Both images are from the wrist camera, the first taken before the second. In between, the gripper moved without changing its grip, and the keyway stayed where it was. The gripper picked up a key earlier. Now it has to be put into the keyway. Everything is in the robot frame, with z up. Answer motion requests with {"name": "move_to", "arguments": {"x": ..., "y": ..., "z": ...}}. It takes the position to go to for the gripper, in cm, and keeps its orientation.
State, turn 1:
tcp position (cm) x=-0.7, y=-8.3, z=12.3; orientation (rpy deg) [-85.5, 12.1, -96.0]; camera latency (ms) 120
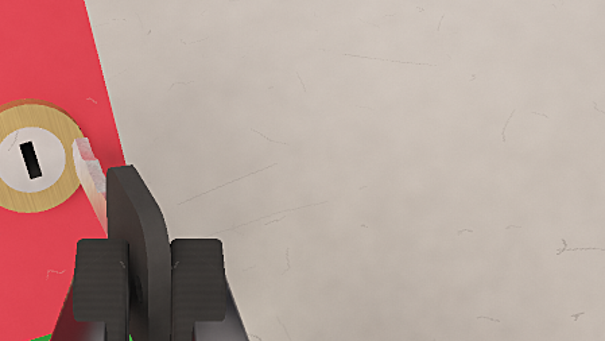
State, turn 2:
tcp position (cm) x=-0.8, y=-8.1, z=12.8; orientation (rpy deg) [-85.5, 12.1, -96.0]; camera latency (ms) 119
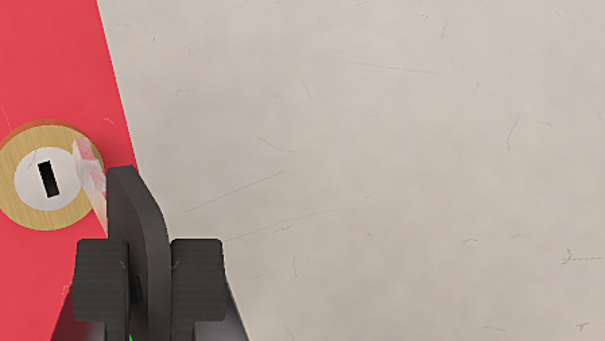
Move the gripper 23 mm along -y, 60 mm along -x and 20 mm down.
{"name": "move_to", "arguments": {"x": -6.8, "y": -10.4, "z": 10.8}}
